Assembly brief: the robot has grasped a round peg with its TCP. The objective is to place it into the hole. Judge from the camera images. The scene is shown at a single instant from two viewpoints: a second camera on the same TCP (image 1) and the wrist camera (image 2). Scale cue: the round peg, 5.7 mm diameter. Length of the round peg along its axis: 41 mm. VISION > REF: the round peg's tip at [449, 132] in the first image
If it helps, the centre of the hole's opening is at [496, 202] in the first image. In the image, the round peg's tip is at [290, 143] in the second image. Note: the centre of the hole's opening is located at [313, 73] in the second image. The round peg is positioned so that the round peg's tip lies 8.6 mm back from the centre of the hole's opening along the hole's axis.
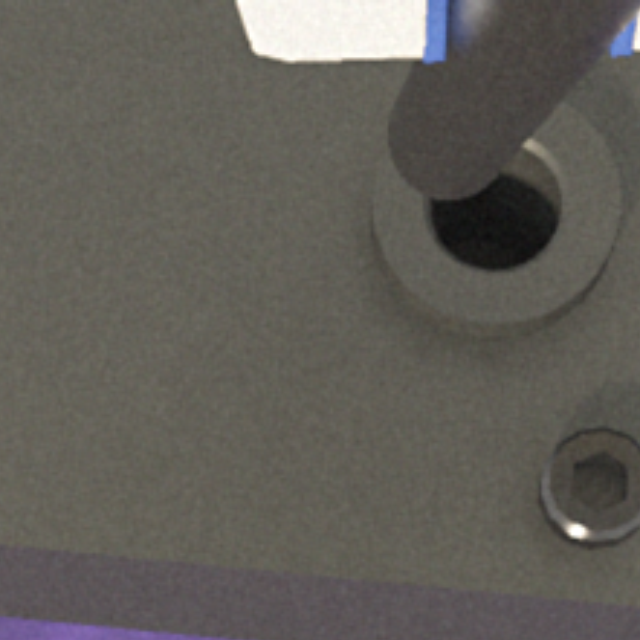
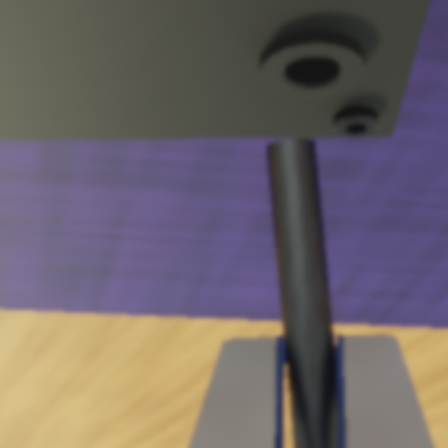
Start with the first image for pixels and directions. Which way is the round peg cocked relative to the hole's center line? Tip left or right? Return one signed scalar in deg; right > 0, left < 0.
-5

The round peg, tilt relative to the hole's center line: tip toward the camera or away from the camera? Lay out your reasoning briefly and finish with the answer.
If it were straight, the round peg would be seen about 28° from end-on
It's seen about 11° from end-on
Its back end leans 28 - 11 = 17° toward the camera, so its tip points away from the camera
Final answer: Away

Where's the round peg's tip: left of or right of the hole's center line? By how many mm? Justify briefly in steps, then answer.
Tip at [449, 132], hole at [496, 202]
Gap along the axis ≈ 8.6 mm
Pushed straight in, it lands at [435, 221]
Its miss has a component of 56.0 px left
Scale that way ≈ 20.11 px/mm
Offset = 56.0 / 20.11 = 2.8 mm
Final answer: Left, 2.8 mm

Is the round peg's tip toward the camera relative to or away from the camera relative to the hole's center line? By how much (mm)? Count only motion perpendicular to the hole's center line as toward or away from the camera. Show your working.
The first image: tip at [449, 132], hole at [496, 202]
The second image: tip at [290, 143], hole at [313, 73]
Let g be the gap along the axis, d the offset away from the first image's camera, and s the offset to the right in the first image
s ≈ -2.8 mm
In the first image it looks 2.5 mm out along the axis: 0.45 g + 0.89 d + 0.02 s = 2.5
In the second image it looks 7.8 mm out along the axis: 0.85 g - 0.51 d + 0.1 s = 7.8
Solving: g = 8.6 mm, d = -1.5 mm
Final answer: Toward, 1.5 mm
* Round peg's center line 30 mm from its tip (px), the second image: [315, 412]
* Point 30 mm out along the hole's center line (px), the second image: [327, 319]
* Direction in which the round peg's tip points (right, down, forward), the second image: [-0.09, -0.99, 0.14]
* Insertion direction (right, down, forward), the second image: [-0.04, -0.89, 0.44]
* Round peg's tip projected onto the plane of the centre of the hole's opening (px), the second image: [287, 78]

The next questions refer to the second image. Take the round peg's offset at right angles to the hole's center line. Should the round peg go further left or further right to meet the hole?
right

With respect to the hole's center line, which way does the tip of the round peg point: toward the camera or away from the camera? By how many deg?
Toward, 19°

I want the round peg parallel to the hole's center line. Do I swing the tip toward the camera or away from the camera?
Away

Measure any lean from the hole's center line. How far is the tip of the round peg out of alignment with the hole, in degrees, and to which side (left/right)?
2 degrees, left
